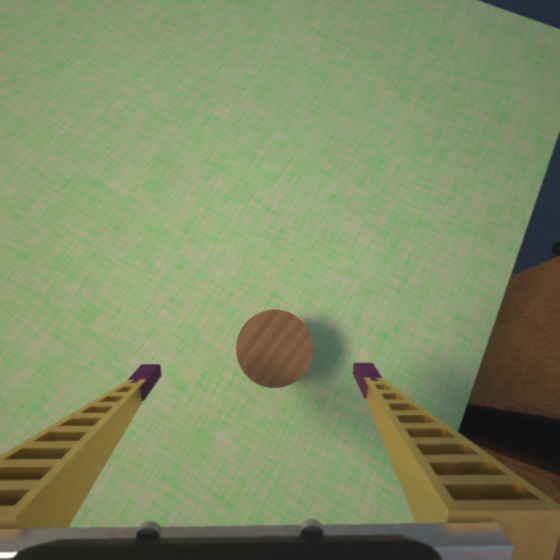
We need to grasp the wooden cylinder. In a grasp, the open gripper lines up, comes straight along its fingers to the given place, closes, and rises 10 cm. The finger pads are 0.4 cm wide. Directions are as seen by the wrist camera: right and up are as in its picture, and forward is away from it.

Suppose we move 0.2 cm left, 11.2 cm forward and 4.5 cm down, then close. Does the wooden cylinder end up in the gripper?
No.

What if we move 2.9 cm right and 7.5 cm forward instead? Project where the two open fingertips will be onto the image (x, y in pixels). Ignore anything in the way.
[239, 340] and [367, 339]

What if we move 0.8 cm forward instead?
[167, 365] and [348, 364]

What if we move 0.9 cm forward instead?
[168, 365] and [348, 363]

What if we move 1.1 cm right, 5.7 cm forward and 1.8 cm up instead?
[209, 319] and [348, 318]
